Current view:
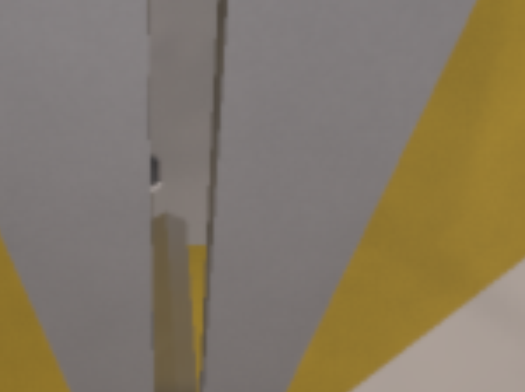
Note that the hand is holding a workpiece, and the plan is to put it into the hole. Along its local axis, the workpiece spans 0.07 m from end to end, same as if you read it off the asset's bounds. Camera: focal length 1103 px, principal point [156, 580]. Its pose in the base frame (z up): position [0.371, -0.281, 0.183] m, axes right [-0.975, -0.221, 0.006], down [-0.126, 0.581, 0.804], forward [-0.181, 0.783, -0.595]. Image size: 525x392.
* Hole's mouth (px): [138, 173]
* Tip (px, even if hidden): [165, 226]
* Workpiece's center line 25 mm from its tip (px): [173, 353]
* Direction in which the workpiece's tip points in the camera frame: [-0.04, -0.90, 0.44]
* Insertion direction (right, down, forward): [-0.01, -0.80, 0.59]
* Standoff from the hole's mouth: 15.0 mm
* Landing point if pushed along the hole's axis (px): [164, 171]
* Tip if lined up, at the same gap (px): [138, 228]

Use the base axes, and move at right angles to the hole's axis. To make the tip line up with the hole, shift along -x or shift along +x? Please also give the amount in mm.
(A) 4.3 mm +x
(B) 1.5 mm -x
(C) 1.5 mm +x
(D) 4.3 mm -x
A

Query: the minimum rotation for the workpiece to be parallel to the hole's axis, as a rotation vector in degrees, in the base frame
[10, 4, 0]

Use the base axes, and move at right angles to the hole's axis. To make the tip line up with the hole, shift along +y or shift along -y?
+y

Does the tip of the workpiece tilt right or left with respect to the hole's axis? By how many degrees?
Left, 2°

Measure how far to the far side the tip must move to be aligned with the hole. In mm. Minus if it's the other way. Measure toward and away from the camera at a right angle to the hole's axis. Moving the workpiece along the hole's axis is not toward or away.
0.3

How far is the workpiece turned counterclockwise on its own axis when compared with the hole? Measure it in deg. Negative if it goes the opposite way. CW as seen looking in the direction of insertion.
-2

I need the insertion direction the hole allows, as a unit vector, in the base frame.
[0.00, 0.00, -1.00]

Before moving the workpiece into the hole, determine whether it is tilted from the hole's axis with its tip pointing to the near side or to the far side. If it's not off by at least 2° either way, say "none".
Near side

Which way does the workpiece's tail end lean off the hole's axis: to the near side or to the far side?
Far side

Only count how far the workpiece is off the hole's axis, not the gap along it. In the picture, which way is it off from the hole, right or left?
right

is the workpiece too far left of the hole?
no
